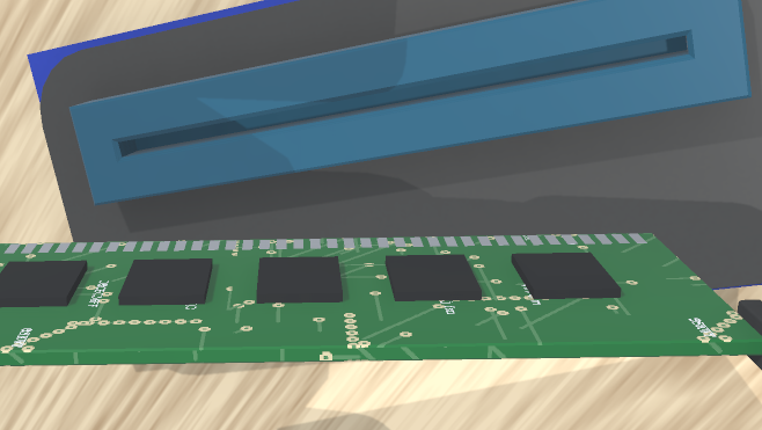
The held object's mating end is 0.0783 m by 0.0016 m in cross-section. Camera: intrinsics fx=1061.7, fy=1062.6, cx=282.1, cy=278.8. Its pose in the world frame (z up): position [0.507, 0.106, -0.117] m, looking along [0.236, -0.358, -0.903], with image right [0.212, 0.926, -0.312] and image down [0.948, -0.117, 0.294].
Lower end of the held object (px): (324, 244)
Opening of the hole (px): (374, 103)
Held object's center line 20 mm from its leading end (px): (330, 304)
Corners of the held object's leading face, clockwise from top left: (14, 242), (636, 232), (635, 245), (16, 255)
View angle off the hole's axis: 16°
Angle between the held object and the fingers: 0°
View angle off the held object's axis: 18°
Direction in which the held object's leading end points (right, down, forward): [0.01, -0.34, 0.94]
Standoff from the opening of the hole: 21 mm
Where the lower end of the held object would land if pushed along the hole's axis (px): (366, 204)
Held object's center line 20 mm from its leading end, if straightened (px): (271, 295)
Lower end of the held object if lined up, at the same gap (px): (332, 129)

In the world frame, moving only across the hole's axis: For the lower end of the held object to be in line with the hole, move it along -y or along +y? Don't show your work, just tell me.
+y

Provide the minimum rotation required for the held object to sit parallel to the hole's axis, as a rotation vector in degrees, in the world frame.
[17, -6, 0]

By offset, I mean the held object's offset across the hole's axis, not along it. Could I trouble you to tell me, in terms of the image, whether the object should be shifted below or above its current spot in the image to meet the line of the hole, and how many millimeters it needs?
Above, 14 mm

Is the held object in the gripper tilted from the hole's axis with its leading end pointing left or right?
Left

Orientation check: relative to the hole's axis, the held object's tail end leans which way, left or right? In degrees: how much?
18° right

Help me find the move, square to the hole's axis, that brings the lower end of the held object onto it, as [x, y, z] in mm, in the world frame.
[-13.5, 3.9, 0.0]

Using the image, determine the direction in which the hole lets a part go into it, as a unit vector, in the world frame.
[0.00, 0.00, -1.00]

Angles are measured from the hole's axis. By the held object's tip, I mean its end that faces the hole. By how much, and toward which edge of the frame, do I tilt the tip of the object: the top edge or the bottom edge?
2° toward the bottom edge

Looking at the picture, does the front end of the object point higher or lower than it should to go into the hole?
higher

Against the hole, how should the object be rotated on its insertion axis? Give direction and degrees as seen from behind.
Anticlockwise 12°

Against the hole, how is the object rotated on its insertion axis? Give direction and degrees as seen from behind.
Clockwise 12°
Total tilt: 18°
